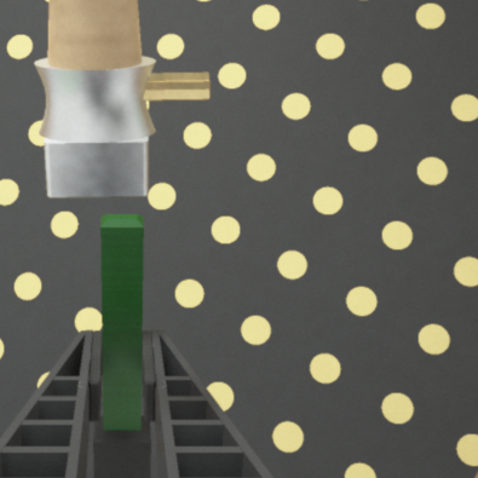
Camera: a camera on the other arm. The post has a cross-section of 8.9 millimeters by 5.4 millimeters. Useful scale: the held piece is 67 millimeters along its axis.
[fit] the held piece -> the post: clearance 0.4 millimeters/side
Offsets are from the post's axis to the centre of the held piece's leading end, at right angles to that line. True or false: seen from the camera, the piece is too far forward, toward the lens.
True
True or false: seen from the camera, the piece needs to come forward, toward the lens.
False
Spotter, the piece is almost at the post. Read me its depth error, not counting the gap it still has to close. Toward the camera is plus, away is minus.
+36.7 mm
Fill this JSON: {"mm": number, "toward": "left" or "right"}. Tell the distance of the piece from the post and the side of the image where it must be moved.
{"mm": 4.1, "toward": "right"}
